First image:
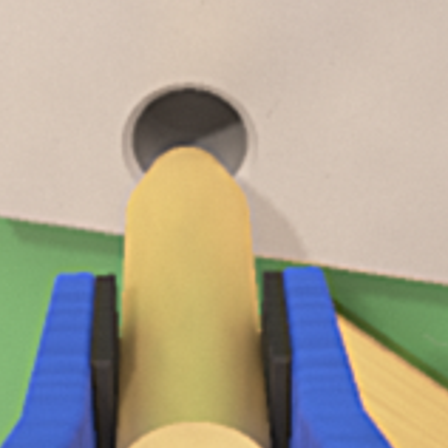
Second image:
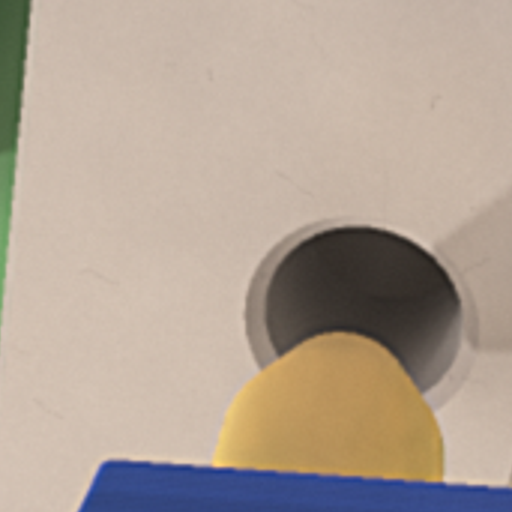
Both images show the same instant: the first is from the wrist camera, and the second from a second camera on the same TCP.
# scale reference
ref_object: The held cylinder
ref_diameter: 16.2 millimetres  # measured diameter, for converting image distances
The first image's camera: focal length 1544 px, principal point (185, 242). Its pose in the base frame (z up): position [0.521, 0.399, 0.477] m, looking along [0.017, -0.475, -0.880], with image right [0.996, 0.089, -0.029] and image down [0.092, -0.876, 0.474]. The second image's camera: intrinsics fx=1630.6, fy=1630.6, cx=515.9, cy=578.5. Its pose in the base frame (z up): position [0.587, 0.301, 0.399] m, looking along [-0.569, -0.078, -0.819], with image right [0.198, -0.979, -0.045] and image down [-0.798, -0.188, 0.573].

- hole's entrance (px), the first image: (189, 146)
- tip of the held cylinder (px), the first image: (186, 180)
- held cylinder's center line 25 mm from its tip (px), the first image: (189, 280)
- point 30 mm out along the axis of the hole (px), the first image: (183, 246)
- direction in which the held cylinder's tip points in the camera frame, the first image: [-0.01, -0.52, 0.85]
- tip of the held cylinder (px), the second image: (342, 394)
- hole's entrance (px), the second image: (361, 327)
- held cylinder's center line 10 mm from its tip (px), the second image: (332, 456)
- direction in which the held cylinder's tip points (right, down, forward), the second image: [-0.01, -0.54, 0.84]
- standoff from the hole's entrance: 11.4 mm
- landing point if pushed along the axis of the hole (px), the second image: (360, 328)
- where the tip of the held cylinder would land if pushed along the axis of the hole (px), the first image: (189, 145)

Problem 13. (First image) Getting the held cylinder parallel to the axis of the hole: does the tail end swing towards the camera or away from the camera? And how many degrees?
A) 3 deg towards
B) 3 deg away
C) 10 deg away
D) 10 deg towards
A

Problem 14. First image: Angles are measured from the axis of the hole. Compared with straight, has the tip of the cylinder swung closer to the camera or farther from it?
closer

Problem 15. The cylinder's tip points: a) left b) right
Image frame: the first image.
a

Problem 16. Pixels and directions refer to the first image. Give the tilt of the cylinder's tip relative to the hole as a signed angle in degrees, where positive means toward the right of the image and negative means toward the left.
-2°
